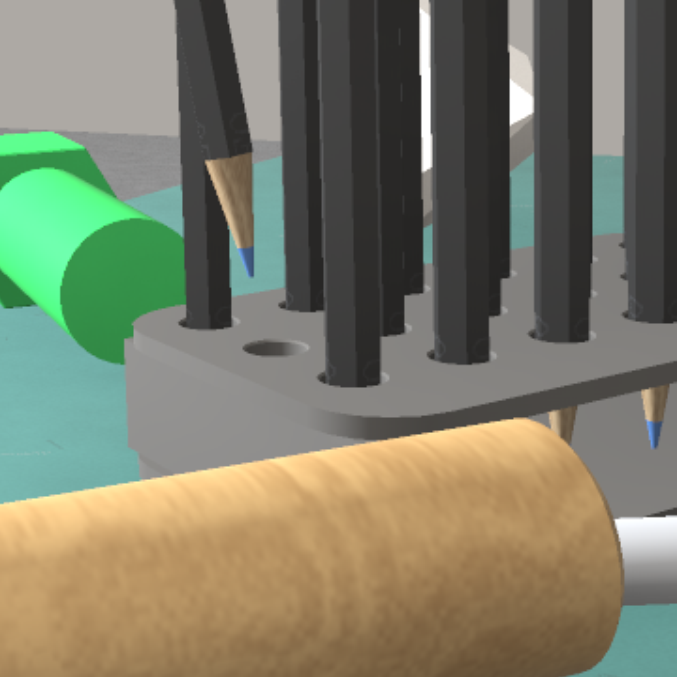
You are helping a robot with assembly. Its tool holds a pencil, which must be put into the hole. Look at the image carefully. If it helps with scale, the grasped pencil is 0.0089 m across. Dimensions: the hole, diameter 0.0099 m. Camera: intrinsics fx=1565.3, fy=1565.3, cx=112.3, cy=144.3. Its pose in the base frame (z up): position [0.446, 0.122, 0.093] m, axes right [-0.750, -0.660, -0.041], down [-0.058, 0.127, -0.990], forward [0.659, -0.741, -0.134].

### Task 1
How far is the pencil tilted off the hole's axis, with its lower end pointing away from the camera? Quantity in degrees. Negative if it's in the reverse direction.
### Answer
-2.0
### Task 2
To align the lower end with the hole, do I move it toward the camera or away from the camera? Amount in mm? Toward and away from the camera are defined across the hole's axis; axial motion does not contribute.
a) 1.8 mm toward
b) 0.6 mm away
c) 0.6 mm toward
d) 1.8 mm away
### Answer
d
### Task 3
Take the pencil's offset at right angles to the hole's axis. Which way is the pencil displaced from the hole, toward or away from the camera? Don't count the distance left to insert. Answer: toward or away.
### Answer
toward
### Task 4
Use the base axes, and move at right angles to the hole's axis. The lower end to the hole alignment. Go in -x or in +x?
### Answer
-x
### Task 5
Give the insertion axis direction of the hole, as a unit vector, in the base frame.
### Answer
[0.00, 0.00, -1.00]
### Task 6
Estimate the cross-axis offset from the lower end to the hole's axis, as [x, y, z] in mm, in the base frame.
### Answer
[-1.8, -3.5, 0.0]
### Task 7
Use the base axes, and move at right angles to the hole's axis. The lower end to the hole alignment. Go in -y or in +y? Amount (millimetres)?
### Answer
3.5 mm -y
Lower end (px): (251, 277)
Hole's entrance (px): (275, 347)
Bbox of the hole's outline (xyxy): [245, 339, 306, 356]
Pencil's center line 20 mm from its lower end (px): (227, 153)
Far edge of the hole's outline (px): (275, 339)
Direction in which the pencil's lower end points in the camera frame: [0.19, 0.98, 0.08]
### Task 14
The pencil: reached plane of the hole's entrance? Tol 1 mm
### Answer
No
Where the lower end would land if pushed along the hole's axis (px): (253, 351)
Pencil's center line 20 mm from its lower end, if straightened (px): (247, 151)
